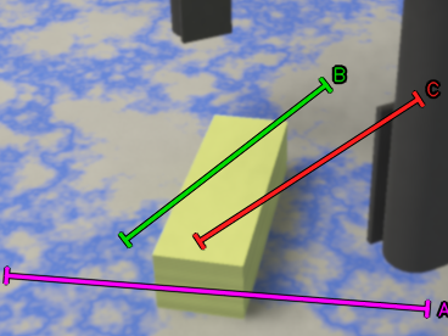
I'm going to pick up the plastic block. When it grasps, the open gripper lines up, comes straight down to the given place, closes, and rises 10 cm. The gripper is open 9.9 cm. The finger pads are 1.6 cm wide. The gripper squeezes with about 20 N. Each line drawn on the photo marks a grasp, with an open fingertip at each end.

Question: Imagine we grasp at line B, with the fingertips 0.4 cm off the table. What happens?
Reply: It slips out as the fingers close.
